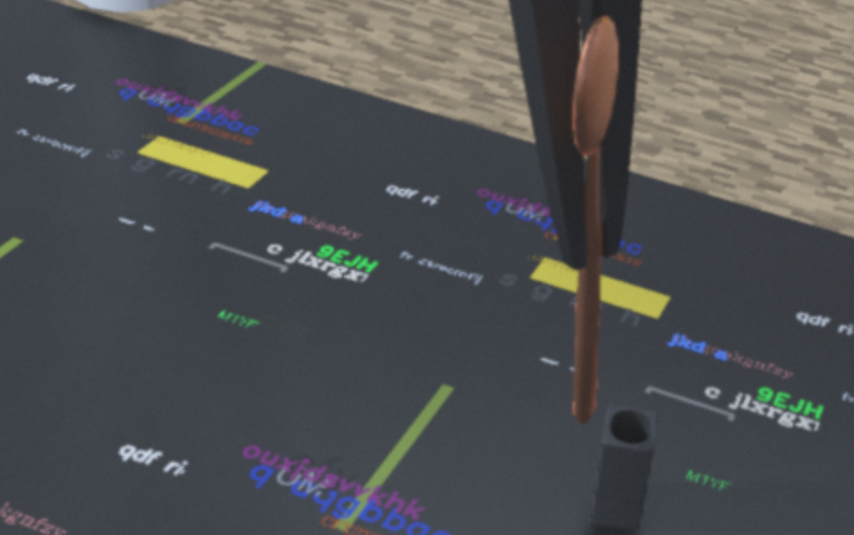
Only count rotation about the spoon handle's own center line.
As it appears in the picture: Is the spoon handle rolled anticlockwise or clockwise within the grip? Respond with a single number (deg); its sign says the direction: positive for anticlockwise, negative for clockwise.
26
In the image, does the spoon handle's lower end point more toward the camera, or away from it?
Away
